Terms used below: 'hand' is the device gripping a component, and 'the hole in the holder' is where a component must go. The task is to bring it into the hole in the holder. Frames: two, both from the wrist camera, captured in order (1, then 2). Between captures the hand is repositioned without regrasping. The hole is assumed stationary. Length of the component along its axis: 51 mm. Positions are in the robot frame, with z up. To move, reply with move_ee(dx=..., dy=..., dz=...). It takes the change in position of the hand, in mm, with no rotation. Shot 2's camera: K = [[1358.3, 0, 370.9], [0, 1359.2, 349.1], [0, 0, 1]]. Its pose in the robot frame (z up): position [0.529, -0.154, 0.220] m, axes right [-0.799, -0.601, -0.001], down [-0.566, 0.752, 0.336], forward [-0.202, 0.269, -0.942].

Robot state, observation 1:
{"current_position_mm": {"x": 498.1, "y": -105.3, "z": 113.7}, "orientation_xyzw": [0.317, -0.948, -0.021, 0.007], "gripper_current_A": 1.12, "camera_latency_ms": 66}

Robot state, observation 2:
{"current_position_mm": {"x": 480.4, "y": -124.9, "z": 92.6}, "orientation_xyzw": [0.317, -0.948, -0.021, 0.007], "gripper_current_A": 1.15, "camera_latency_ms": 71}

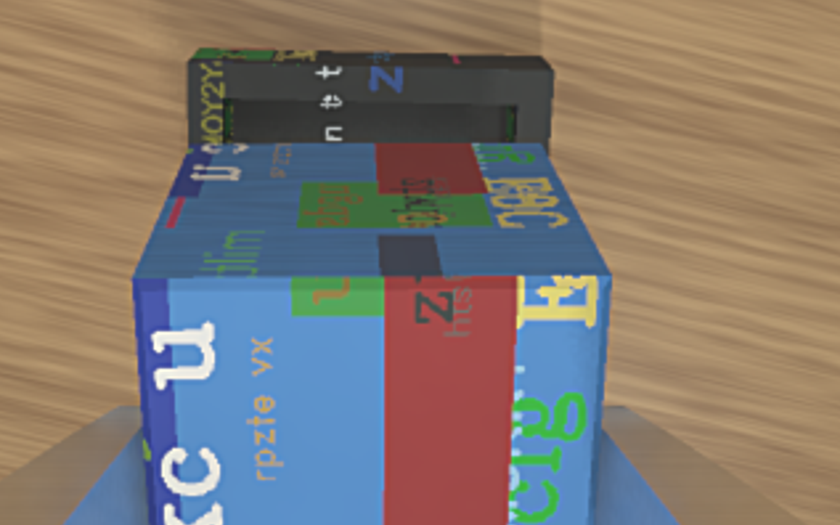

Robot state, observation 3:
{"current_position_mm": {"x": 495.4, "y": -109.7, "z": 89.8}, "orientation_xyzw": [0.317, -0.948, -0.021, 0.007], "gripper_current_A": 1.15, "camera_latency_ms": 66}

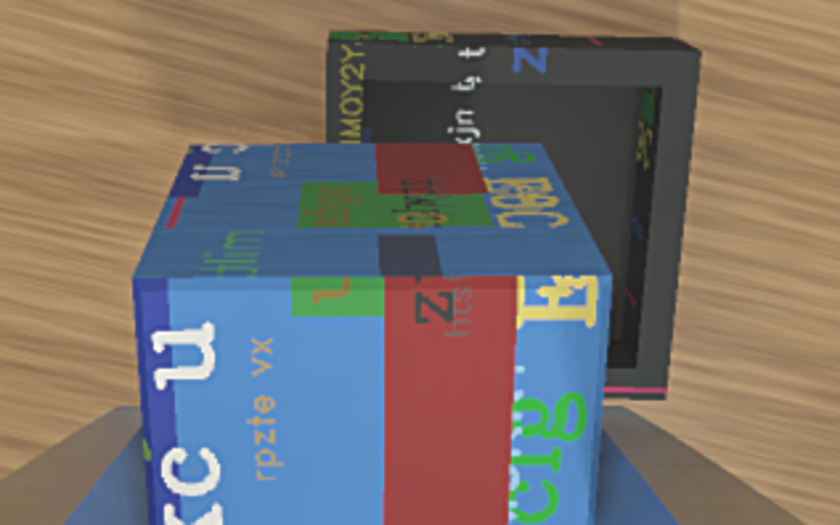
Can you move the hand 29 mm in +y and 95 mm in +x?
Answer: move_ee(dx=95.0, dy=29.0, dz=0.0)

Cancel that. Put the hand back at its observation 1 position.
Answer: move_ee(dx=2.7, dy=4.4, dz=23.9)
